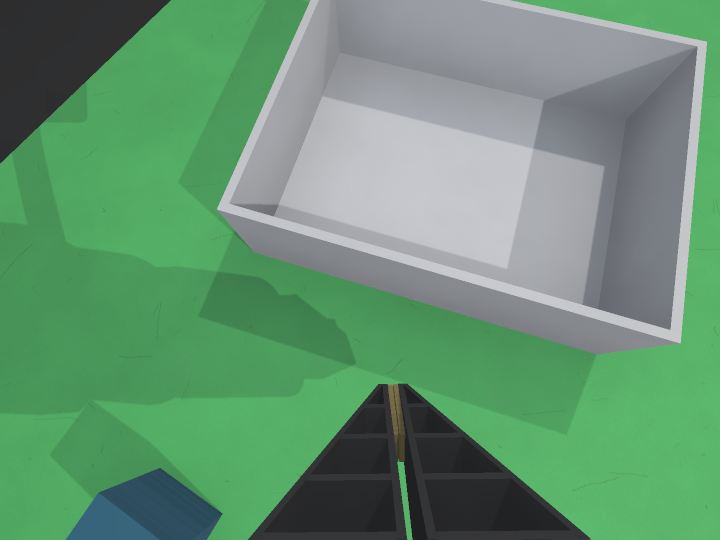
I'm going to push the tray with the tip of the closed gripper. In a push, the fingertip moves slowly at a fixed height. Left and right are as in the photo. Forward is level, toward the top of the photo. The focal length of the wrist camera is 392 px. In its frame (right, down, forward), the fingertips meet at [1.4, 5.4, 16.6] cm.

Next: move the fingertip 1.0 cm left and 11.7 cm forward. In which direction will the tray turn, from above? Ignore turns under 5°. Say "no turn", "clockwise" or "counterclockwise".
clockwise
